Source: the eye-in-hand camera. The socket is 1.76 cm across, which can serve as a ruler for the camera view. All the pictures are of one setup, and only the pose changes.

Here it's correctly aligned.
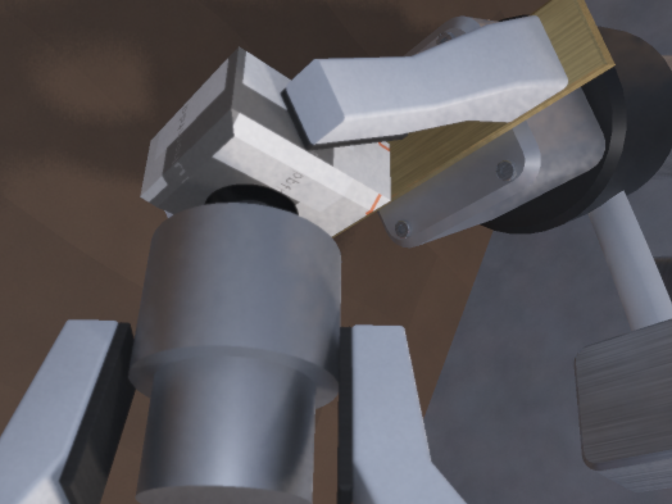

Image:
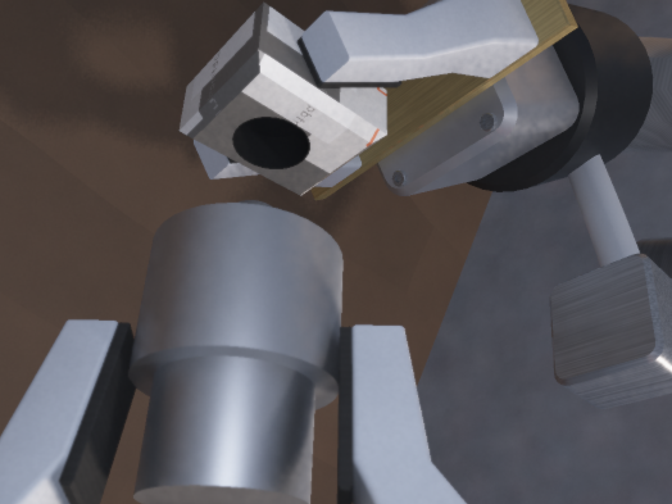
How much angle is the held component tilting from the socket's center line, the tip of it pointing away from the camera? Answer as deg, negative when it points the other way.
0

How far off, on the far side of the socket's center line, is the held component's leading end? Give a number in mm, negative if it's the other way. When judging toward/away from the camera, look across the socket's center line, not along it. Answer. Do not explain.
-13

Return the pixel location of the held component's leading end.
(254, 213)

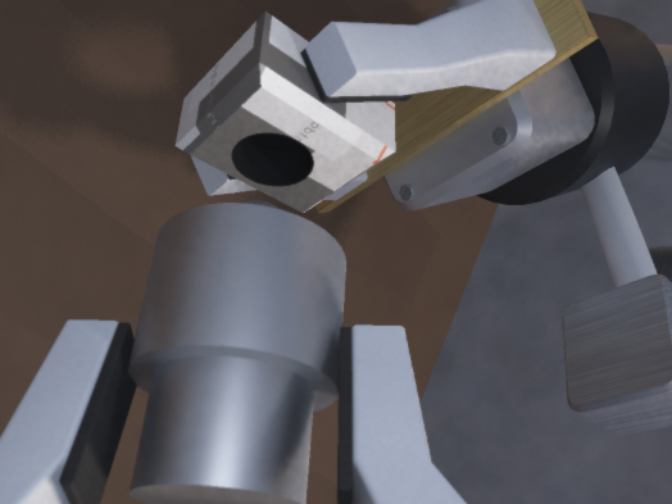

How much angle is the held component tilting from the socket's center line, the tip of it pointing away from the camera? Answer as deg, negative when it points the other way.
0

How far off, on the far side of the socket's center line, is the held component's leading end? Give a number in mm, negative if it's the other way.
-9

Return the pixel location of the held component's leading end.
(259, 213)

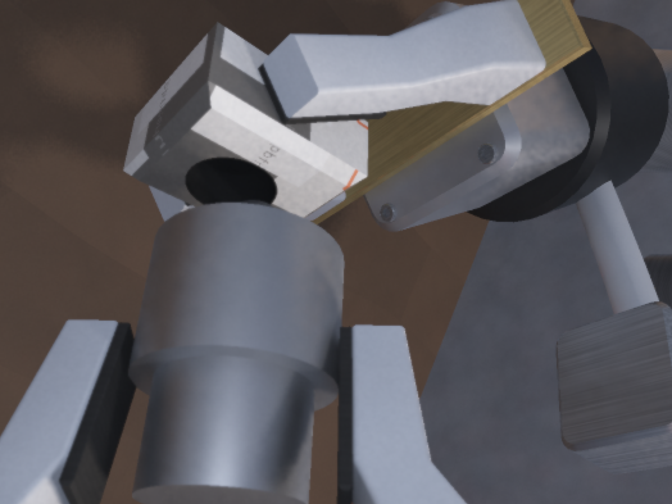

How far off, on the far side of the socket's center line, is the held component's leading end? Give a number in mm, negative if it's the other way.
-1

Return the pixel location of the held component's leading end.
(255, 213)

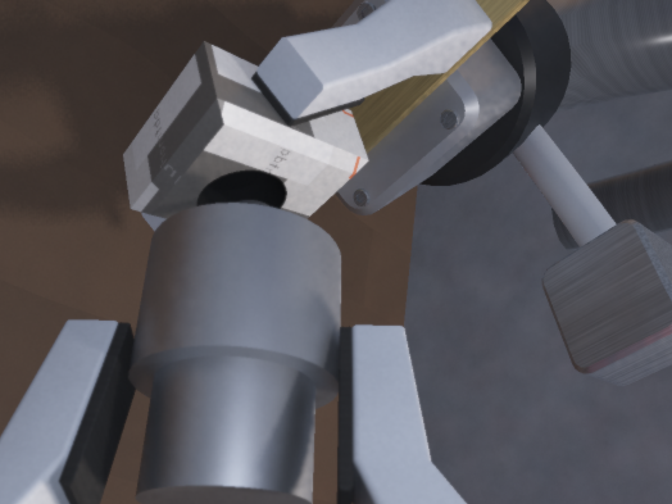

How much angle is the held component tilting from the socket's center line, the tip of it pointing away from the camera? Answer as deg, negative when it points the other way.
0

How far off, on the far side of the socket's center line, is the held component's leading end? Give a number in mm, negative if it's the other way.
-2

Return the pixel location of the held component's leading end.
(251, 213)

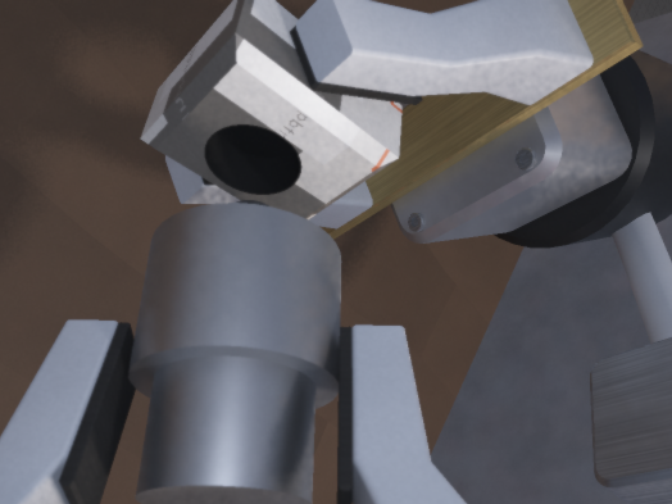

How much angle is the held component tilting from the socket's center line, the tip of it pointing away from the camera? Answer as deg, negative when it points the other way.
-4

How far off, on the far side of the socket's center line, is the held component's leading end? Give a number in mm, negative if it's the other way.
9

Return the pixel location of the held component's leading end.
(251, 213)
